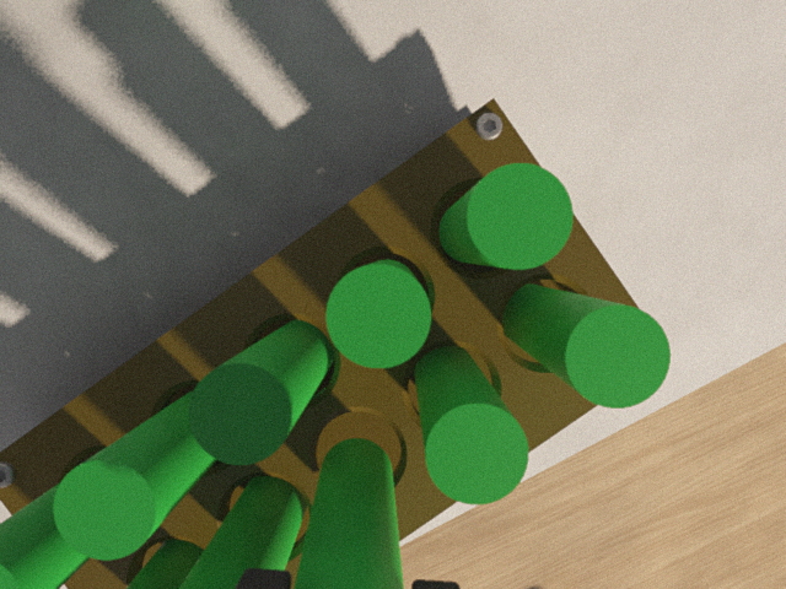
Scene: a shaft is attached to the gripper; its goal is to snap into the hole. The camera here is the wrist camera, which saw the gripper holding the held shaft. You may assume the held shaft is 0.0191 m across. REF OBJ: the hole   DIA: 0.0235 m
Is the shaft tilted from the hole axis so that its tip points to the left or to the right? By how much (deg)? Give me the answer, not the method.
2 degrees left

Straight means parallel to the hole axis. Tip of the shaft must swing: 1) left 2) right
2

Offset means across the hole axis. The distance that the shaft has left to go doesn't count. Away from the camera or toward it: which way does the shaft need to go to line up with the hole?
toward
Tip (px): (356, 472)
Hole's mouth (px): (358, 455)
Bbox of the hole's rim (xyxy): [315, 412, 401, 497]
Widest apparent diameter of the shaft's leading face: 71 px
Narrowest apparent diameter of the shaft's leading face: 69 px
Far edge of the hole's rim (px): (349, 496)
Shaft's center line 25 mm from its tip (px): (354, 509)
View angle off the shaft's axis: 19 degrees
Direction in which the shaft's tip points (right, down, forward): [-0.04, -0.06, 1.00]
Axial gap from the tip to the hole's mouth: 3.8 mm
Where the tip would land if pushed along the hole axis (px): (357, 468)
